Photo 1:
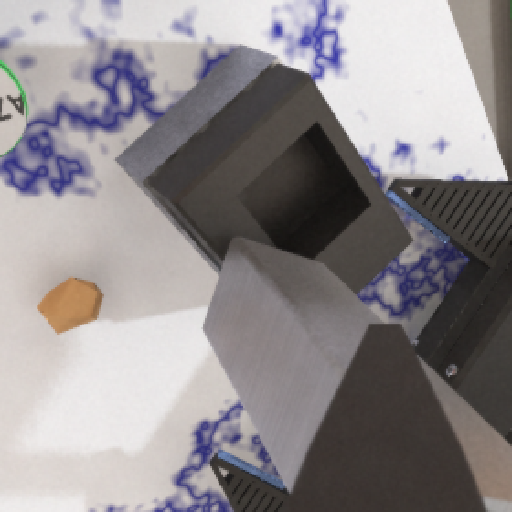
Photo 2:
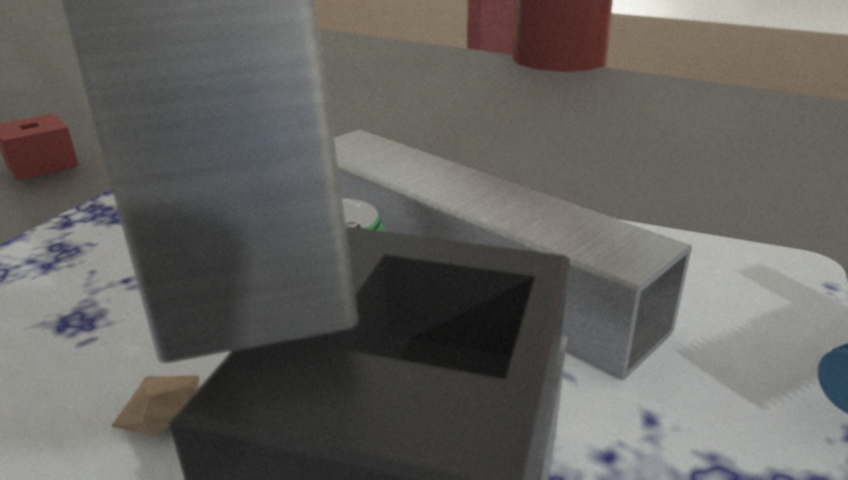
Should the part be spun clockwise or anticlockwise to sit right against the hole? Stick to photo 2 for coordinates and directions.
clockwise

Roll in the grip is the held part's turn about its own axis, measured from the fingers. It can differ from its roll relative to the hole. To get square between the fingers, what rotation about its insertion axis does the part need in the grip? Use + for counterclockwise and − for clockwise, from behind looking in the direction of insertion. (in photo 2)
24°

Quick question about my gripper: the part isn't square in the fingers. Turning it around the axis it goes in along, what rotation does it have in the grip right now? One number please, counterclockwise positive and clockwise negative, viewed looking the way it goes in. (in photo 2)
-24°

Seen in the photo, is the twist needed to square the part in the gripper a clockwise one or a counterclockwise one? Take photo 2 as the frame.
It's a counterclockwise twist.

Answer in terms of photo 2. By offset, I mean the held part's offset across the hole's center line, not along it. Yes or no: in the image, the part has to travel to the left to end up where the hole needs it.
No

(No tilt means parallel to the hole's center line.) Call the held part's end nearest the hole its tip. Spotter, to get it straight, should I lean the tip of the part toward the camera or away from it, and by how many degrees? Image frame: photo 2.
Away from the camera, 8°

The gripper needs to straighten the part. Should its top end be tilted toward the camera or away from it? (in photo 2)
toward

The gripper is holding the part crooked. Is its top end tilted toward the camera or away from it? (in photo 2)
away

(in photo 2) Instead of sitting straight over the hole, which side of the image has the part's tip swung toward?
Right

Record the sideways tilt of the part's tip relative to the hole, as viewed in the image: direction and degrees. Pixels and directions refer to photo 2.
Right, 3°
